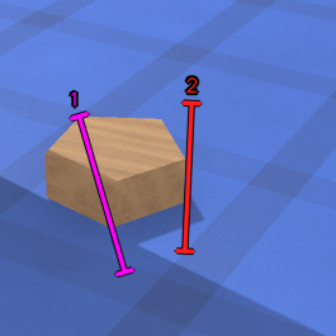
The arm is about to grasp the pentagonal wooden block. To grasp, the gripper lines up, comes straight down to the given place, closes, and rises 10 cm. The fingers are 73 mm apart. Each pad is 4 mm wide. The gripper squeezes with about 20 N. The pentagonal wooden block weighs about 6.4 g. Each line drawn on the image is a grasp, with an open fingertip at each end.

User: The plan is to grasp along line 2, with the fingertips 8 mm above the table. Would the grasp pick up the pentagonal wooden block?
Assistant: No
